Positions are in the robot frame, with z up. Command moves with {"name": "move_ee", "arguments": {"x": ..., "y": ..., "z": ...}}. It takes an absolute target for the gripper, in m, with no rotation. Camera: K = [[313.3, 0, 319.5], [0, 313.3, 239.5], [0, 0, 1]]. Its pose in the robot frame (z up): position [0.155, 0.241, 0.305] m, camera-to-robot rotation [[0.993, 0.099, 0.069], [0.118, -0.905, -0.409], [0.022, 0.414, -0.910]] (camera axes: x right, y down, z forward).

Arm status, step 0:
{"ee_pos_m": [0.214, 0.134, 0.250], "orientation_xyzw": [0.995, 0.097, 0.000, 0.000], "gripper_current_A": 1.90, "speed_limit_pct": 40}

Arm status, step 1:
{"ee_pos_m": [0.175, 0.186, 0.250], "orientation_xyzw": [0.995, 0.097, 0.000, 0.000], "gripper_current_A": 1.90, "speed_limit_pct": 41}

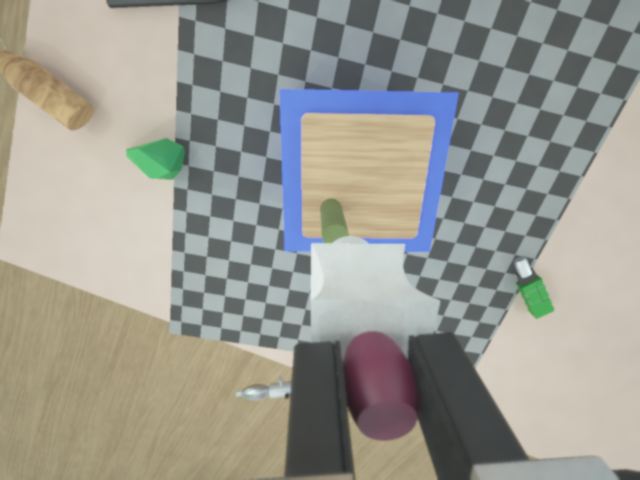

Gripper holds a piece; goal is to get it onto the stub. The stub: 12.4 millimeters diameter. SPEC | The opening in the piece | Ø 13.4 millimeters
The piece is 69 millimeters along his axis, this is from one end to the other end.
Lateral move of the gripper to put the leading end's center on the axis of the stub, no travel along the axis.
{"name": "move_ee", "arguments": {"x": 0.171, "y": 0.185, "z": 0.250}}

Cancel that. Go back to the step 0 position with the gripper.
{"name": "move_ee", "arguments": {"x": 0.214, "y": 0.134, "z": 0.250}}

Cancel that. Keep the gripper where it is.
{"name": "move_ee", "arguments": {"x": 0.175, "y": 0.186, "z": 0.250}}
